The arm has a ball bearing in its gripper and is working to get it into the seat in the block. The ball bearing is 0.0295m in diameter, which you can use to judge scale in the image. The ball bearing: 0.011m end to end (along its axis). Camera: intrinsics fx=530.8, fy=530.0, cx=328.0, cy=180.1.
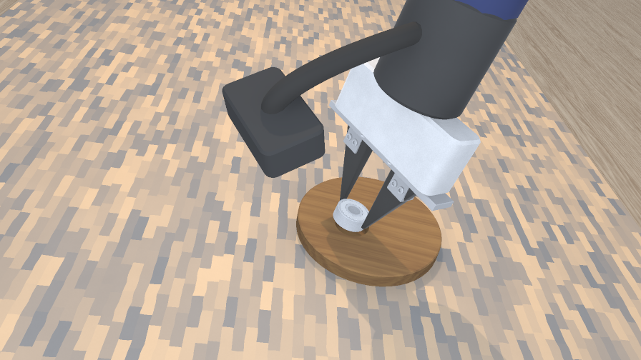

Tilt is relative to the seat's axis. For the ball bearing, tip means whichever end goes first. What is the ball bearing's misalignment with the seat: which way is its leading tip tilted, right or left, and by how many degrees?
Left, 11 degrees
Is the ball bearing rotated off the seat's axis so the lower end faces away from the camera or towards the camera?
Towards
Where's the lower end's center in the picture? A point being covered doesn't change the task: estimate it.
x=349, y=219
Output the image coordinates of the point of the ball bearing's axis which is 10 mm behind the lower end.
x=353, y=211
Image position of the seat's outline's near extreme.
x=349, y=235
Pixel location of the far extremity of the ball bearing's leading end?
x=351, y=210
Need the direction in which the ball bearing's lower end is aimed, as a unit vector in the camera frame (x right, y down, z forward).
[-0.36, 0.76, 0.54]
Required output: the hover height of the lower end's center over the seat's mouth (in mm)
5
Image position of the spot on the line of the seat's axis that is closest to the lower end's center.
x=353, y=220
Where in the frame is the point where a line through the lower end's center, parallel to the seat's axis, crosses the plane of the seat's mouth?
x=348, y=223
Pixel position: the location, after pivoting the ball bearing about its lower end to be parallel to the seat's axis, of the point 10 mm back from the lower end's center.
x=351, y=211
